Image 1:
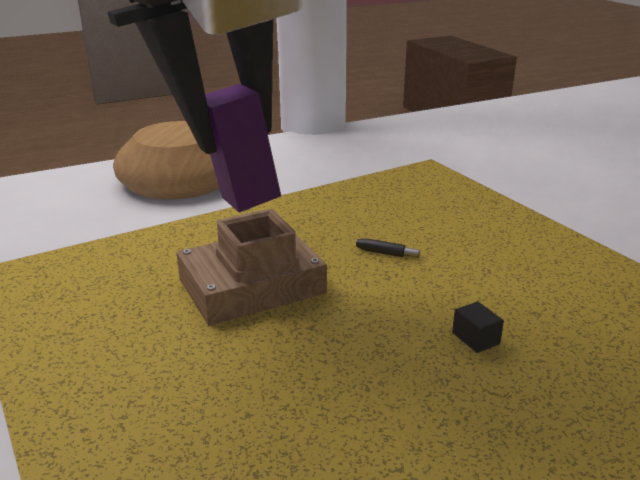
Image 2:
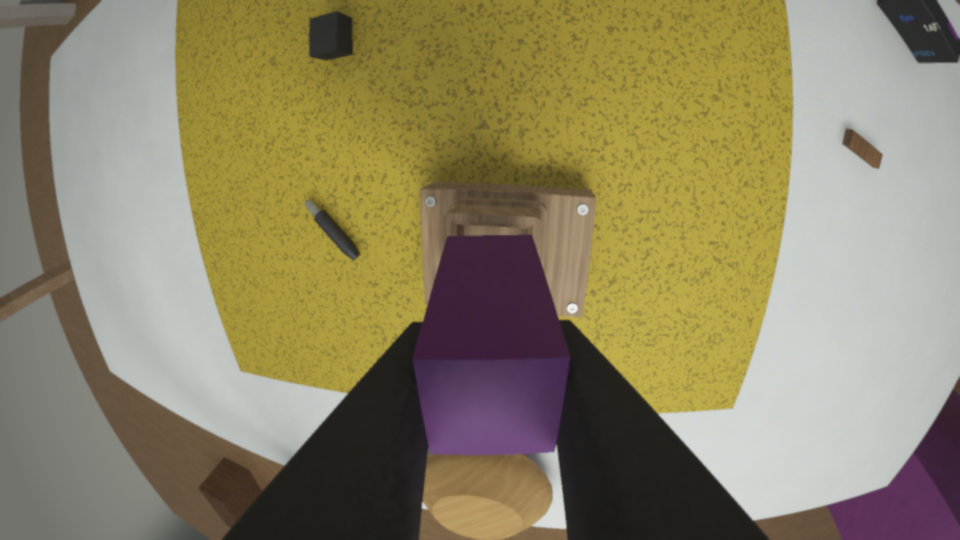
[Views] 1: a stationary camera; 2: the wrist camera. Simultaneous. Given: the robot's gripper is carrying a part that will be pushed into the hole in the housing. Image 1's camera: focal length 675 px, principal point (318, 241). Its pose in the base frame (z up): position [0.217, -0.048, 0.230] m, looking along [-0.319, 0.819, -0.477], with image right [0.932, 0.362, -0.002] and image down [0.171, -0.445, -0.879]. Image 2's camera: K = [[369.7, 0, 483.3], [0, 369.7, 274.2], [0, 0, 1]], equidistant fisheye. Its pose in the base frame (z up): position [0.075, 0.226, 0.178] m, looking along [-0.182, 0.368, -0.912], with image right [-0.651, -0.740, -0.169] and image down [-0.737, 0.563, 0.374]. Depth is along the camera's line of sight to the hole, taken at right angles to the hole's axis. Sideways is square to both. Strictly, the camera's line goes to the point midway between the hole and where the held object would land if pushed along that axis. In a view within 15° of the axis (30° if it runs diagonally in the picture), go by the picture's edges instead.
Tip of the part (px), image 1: (251, 197)
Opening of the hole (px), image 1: (255, 226)
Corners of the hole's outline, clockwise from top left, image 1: (225, 222), (267, 212), (285, 231), (242, 241)
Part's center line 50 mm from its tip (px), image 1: (231, 115)
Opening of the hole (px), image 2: (490, 262)
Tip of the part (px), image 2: (490, 273)
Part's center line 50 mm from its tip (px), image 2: (491, 375)
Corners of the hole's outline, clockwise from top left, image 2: (455, 225), (527, 229), (523, 296), (456, 291)
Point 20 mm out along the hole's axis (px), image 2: (481, 282)
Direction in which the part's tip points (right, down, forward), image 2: [0.01, -0.44, 0.90]
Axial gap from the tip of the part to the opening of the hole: 0.0217 m
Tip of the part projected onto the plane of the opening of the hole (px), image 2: (498, 252)
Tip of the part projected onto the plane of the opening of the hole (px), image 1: (253, 230)

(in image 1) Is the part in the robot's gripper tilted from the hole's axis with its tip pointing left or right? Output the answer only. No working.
Right

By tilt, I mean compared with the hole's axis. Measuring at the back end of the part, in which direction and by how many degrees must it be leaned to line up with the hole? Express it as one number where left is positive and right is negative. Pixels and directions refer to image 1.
-10°

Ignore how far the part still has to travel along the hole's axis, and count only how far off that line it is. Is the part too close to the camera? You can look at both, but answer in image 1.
Yes.

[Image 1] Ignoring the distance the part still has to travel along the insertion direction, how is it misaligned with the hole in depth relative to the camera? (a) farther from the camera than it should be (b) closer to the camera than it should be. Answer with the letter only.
b

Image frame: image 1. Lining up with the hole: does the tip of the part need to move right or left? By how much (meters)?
Right, 0.0015 m

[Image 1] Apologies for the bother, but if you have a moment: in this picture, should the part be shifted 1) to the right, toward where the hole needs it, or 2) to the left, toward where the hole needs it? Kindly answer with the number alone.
1

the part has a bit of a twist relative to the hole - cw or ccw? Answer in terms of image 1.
ccw

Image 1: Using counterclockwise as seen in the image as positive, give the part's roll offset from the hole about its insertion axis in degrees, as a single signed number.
2

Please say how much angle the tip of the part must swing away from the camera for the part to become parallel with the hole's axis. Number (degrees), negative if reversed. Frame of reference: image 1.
0
